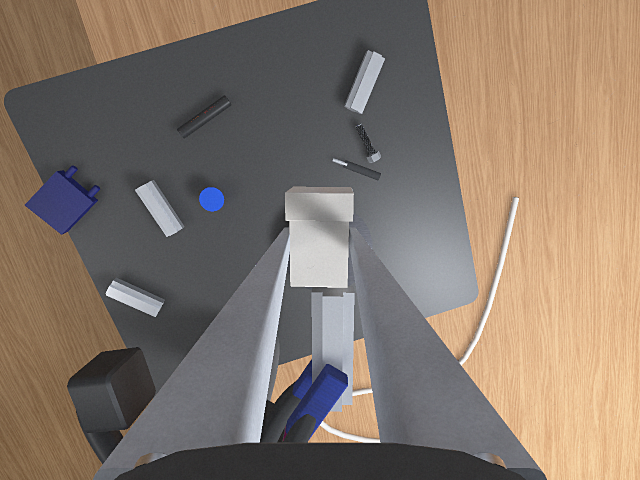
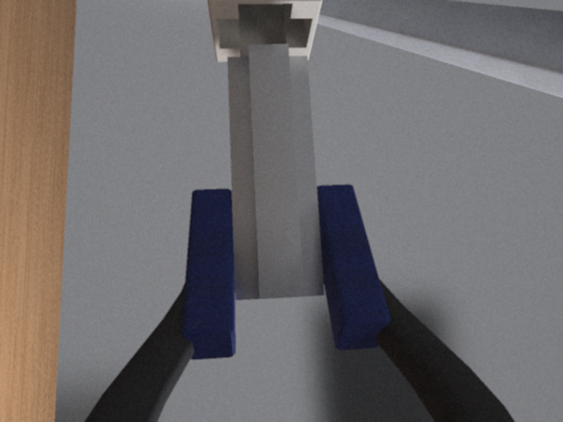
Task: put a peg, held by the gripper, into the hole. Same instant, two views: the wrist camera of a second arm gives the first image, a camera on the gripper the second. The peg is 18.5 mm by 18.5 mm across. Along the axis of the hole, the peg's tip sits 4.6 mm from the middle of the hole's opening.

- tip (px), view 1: (333, 289)
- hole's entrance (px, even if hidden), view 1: (320, 278)
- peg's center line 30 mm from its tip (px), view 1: (332, 351)
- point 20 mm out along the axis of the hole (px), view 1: (319, 320)
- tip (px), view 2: (266, 66)
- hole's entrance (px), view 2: (264, 34)
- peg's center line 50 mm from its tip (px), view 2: (277, 275)
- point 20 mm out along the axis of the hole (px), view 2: (268, 115)
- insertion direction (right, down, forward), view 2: [-0.05, -0.98, 0.20]
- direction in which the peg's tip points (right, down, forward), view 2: [-0.05, -0.98, 0.19]
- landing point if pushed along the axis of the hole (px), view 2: (265, 48)
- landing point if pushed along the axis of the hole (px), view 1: (333, 279)

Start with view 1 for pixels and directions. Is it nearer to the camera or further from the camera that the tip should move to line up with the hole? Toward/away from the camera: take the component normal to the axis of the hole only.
further

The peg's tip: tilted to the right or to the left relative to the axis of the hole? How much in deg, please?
left, 0.5 deg

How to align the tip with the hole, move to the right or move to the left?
left

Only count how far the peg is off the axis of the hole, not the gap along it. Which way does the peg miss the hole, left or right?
right

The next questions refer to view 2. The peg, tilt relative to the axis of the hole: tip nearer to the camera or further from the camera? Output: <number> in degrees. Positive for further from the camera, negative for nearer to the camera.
-0.5
